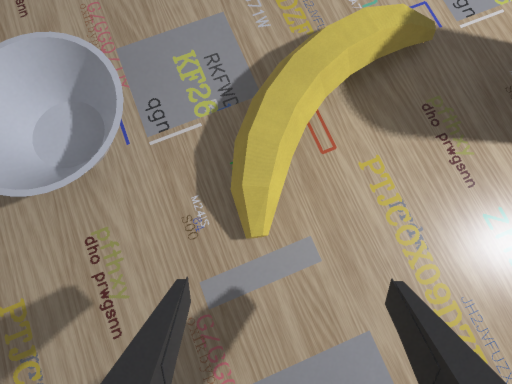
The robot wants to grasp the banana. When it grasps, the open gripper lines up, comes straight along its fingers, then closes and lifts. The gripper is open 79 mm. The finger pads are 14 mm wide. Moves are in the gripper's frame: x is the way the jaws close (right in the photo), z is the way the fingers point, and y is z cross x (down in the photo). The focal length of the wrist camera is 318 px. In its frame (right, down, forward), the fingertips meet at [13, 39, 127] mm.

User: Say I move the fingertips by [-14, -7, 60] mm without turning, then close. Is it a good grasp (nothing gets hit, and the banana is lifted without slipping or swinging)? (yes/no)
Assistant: no

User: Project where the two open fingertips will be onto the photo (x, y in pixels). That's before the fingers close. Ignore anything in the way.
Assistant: [183, 201] and [324, 202]

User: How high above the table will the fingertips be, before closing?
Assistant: 13 mm
